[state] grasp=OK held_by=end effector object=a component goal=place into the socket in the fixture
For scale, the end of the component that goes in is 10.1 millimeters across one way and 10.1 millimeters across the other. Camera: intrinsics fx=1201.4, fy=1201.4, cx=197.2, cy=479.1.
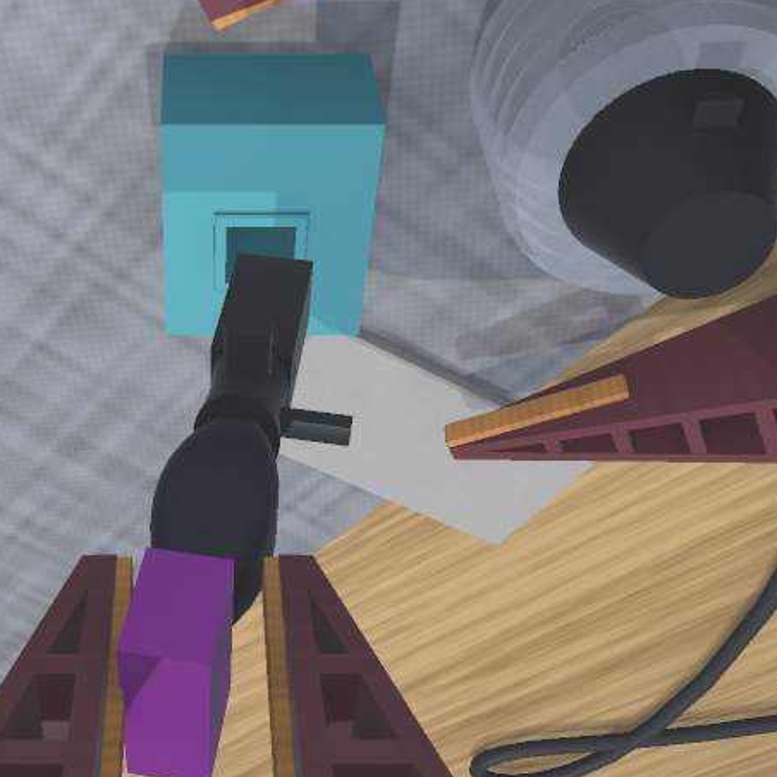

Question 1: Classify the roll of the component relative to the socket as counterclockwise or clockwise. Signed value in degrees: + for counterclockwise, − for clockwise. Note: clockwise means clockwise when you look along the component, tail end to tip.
0

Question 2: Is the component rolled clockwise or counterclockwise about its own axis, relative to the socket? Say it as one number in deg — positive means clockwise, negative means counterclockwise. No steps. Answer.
0

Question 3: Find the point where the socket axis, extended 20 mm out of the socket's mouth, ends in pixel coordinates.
x=264, y=335

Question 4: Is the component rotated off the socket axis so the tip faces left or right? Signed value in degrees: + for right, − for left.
+11

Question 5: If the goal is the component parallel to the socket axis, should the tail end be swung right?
yes

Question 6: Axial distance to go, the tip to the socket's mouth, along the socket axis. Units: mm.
28.8 mm

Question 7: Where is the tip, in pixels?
x=274, y=285

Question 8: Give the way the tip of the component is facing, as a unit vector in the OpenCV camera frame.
[0.19, -0.72, 0.67]

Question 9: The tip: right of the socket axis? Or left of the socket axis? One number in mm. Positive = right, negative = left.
+1.8

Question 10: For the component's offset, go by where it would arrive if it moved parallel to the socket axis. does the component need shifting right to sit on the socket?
no

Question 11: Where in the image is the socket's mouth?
x=260, y=255

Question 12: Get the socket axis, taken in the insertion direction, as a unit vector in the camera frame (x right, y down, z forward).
[0.00, -0.73, 0.69]

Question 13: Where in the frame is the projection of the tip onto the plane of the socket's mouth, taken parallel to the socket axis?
x=266, y=168

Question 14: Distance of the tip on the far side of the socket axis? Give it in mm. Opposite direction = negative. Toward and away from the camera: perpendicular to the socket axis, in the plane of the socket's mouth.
-16.0

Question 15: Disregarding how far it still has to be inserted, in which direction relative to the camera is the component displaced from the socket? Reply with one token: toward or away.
toward
